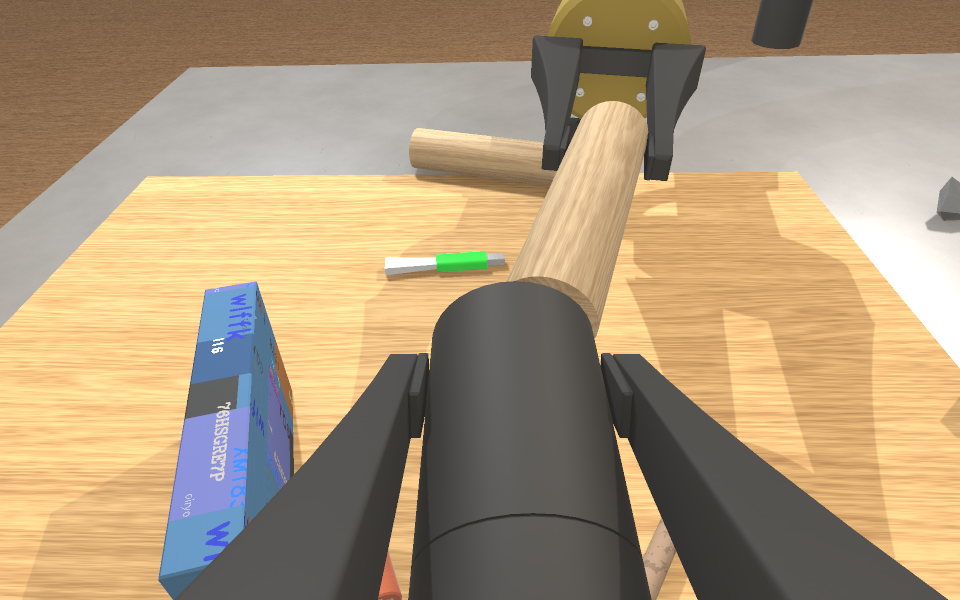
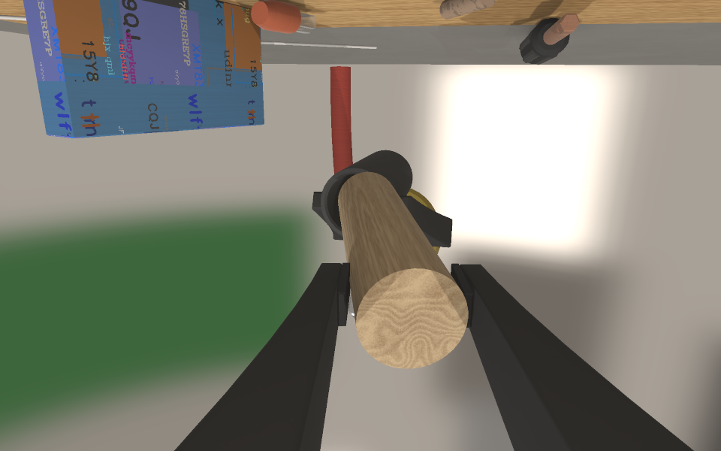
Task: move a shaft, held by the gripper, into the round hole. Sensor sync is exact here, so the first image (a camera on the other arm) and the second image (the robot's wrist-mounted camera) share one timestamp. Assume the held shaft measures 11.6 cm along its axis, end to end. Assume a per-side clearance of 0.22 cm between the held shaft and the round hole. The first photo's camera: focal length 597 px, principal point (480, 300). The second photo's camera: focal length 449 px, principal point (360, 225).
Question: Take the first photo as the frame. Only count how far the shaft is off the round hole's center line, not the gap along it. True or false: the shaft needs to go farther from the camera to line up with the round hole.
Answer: False
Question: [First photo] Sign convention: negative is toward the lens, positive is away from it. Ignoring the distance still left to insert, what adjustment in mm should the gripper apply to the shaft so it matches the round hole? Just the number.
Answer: -8.0
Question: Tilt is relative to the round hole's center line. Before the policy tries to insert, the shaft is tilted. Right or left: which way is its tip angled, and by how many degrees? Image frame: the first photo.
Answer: Left, 19 degrees
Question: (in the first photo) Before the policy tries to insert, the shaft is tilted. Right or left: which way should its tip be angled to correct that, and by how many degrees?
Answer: Right, 19 degrees
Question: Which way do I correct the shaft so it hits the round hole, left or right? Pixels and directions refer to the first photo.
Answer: left
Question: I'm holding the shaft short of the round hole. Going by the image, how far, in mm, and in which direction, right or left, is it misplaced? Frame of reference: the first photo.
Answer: 9.7 mm, right
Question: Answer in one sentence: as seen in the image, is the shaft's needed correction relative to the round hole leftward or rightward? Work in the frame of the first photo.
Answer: Its needed correction is leftward.
